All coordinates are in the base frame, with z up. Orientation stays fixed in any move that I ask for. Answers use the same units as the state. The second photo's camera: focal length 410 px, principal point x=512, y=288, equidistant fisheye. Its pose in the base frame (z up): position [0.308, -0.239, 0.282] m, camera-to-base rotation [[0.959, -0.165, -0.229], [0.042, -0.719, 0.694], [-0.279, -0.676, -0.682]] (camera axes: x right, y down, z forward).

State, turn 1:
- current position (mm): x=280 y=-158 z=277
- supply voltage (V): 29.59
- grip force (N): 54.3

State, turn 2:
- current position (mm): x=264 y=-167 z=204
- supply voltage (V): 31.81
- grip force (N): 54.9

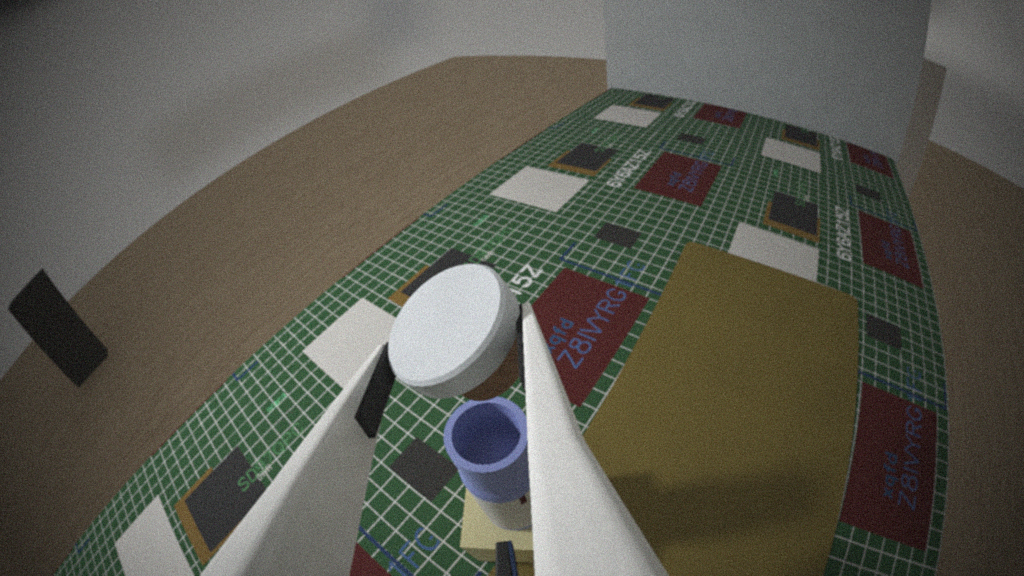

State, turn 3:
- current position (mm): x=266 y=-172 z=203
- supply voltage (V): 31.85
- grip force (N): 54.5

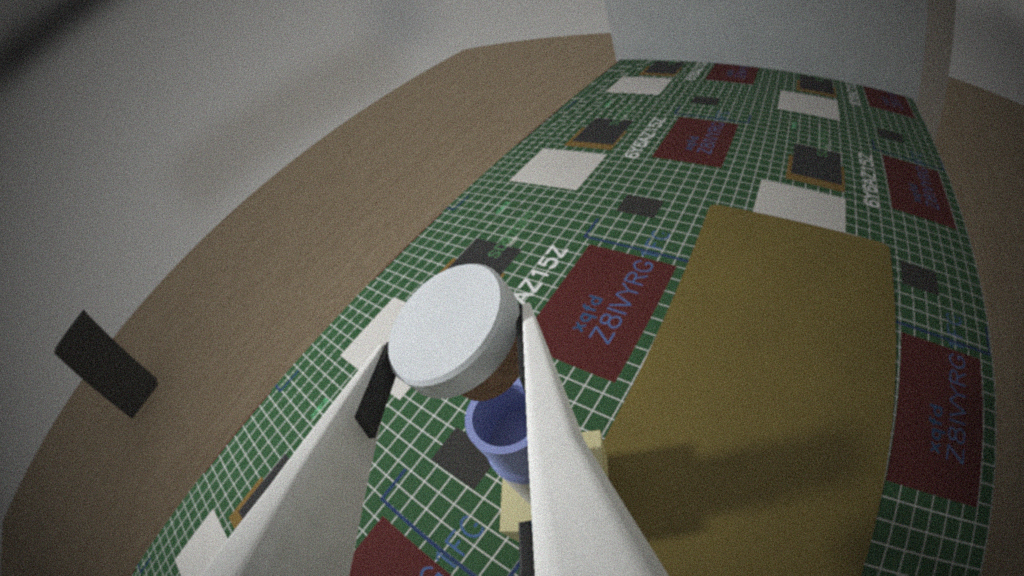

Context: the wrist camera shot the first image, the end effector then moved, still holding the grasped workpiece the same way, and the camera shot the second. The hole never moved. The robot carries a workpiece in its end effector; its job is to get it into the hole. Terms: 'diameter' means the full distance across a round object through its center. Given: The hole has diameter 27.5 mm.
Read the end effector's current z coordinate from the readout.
203 mm
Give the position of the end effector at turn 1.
x=280 y=-158 z=277
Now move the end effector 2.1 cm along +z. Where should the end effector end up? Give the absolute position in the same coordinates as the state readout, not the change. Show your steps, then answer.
Now at x=266 y=-172 z=203
Move by x=0 y=0 z=21
x: 266 + 0 = 266
y: -172 + 0 = -172
z: 203 + 21 = 224
Final answer: x=266 y=-172 z=224
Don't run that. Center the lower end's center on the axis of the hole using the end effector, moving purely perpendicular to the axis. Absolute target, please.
x=257 y=-166 z=203
